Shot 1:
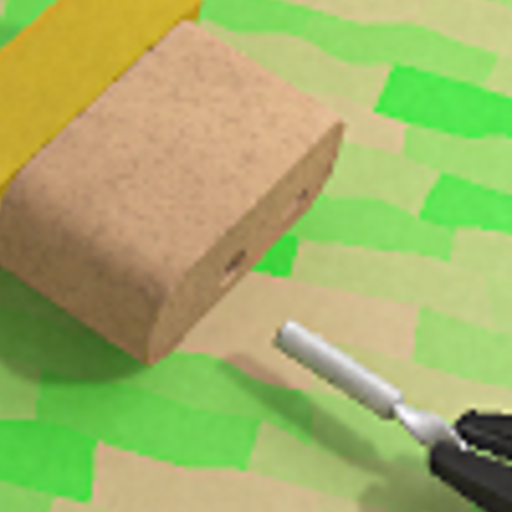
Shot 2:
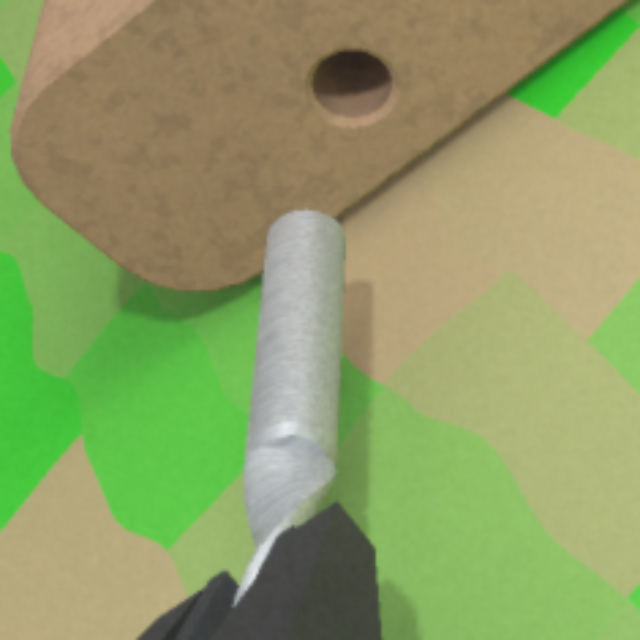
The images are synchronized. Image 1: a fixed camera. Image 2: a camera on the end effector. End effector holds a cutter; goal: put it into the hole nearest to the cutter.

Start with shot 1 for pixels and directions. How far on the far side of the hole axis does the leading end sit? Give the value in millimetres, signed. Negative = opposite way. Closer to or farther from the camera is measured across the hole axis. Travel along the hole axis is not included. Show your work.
Shot 1: leading end at (281, 332), hole at (233, 267)
Shot 2: leading end at (306, 237), hole at (352, 88)
Let g be the gap along the axis, d the offset away from shot 1's camera, and s the offset downward in shot 1
s ≈ 5.7 mm
In shot 1 it looks 16.2 mm out along the axis: 0.97 g + 0.25 d = 16.2
In shot 2 it looks -4.2 mm across the axis (right is positive): 0.98 d - 0.21 s = -4.2
Solving: g = 17.5 mm, d = -3.1 mm
Final answer: -3.1
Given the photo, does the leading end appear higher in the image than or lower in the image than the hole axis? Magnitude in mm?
5.7 mm lower
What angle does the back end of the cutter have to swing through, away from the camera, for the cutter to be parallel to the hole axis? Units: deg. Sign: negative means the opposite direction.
+2
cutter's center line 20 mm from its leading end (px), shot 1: (359, 383)
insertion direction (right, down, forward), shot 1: [-0.79, -0.53, 0.31]
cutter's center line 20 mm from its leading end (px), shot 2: (296, 380)
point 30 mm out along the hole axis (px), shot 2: (354, 276)
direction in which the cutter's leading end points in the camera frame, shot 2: [-0.14, -0.51, 0.85]
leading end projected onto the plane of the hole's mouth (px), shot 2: (309, 131)
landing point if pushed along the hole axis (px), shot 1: (215, 287)
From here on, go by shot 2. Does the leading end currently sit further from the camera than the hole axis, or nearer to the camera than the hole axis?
further
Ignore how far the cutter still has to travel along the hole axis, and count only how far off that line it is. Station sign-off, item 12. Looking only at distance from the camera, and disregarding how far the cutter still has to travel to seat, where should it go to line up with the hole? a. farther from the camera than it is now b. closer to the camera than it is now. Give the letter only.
b
